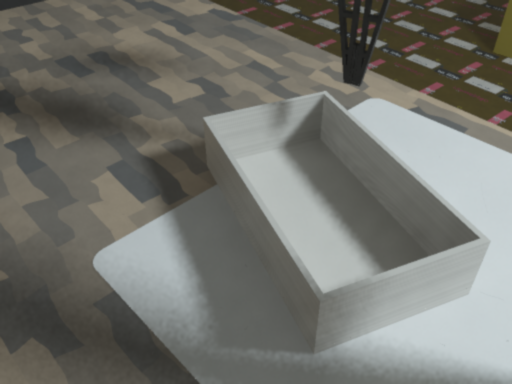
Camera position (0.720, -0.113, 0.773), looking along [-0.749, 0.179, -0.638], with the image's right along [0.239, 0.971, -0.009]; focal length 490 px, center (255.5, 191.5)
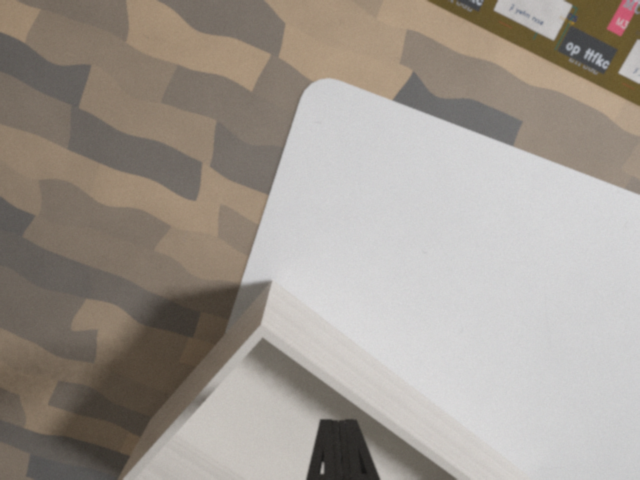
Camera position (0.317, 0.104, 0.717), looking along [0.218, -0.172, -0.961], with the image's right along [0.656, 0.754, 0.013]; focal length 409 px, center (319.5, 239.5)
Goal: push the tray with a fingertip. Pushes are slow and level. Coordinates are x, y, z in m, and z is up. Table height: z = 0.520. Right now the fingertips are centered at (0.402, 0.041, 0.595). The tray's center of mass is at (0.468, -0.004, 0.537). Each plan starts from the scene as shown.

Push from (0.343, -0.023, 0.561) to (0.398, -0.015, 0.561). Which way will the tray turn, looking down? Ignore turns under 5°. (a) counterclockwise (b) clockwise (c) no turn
c

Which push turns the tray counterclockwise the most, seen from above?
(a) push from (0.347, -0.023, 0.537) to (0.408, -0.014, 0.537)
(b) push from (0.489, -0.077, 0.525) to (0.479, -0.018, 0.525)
(b)

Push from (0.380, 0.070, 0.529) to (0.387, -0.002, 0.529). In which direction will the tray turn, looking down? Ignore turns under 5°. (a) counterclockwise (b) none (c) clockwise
a

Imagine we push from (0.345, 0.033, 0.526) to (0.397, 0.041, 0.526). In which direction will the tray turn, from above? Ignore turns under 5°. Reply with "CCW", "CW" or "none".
CW

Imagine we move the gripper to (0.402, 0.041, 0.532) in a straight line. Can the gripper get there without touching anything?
No.

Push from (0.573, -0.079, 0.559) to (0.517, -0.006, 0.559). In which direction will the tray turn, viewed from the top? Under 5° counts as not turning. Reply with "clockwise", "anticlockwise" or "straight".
anticlockwise
